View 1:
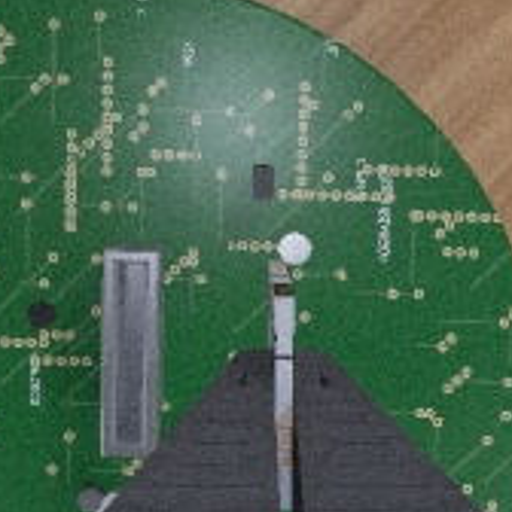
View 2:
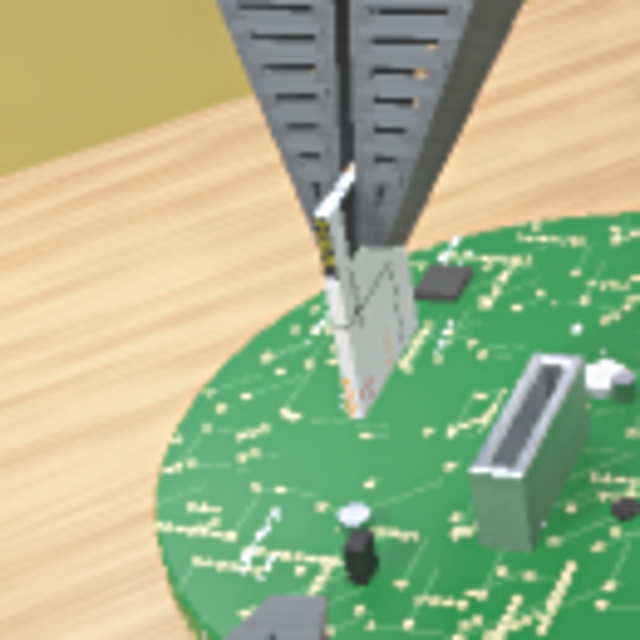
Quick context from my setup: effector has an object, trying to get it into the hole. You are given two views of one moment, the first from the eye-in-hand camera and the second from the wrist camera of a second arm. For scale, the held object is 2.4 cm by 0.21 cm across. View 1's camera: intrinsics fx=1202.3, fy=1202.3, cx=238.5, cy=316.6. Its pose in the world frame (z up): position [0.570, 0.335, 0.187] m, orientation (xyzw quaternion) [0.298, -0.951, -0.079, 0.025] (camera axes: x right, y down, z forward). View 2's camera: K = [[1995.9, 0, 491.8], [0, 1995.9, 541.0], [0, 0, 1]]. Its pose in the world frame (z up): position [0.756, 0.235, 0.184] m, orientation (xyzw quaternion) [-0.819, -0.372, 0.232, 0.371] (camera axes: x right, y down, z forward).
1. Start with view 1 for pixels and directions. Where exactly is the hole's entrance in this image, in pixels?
(129, 355)
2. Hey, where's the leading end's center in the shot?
(275, 349)
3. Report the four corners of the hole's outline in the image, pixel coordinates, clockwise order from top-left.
(117, 264), (144, 265), (141, 444), (115, 443)
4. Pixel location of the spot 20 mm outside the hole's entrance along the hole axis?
(115, 387)
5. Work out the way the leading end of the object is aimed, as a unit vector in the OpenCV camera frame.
[0.00, -0.16, 0.99]
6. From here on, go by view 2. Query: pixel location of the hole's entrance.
(528, 410)
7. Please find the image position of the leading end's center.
(384, 371)
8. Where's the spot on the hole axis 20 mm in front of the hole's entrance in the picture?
(514, 290)
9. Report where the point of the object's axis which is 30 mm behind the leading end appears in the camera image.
(354, 185)
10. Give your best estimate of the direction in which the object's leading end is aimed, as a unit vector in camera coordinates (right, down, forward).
[0.10, 0.78, 0.62]
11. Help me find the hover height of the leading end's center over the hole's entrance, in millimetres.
6.2 mm
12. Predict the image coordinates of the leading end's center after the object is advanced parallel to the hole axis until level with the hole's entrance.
(390, 407)
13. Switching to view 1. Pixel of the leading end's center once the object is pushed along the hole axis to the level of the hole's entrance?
(274, 340)
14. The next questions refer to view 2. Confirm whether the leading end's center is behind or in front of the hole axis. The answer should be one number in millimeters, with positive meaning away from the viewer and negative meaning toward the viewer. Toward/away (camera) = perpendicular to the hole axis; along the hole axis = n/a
+5.8
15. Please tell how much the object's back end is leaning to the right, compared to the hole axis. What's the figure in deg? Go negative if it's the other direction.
+0.1
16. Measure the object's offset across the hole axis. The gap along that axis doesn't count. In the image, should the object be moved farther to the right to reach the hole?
Yes
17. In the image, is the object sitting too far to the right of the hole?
No
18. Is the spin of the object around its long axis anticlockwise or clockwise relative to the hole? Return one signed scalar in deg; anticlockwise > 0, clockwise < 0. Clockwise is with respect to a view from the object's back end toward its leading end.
+1.7
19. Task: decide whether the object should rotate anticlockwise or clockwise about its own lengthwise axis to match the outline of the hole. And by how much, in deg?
Clockwise, 1.7°
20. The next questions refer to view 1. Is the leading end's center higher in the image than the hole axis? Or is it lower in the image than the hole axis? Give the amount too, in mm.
Higher, 2.1 mm
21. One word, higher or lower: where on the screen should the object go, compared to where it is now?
lower
